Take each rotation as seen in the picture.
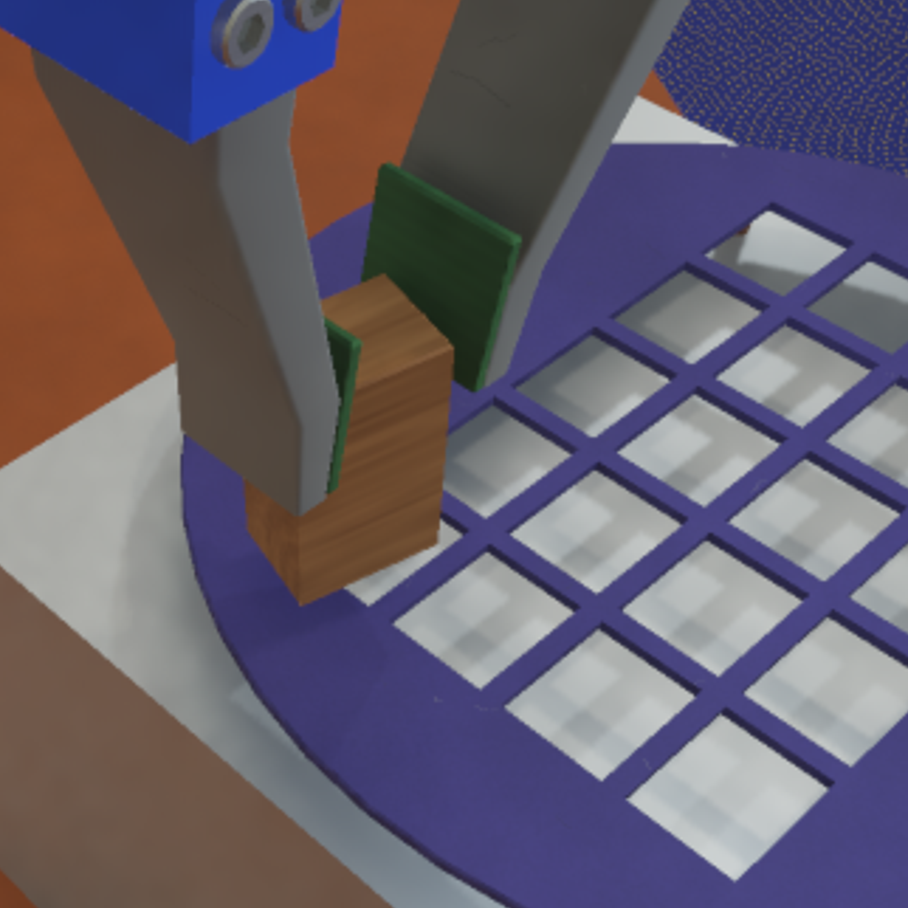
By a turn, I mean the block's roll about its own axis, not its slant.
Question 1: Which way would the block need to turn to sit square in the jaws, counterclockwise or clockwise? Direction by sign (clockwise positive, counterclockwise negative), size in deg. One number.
-18
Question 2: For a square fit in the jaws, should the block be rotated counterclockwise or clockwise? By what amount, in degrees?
18° counterclockwise
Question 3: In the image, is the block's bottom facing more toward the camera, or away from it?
Away
